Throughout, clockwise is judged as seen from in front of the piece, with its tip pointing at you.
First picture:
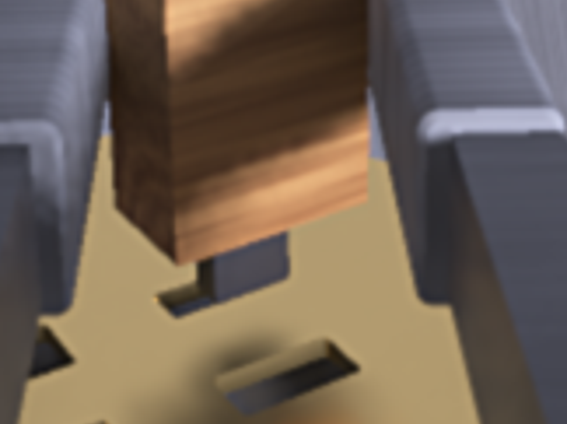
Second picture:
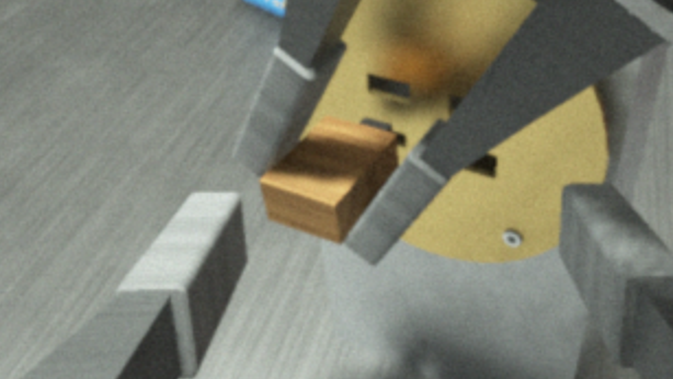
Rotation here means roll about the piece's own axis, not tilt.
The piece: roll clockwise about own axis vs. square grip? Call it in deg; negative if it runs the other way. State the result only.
31
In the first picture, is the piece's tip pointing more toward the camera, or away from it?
Away
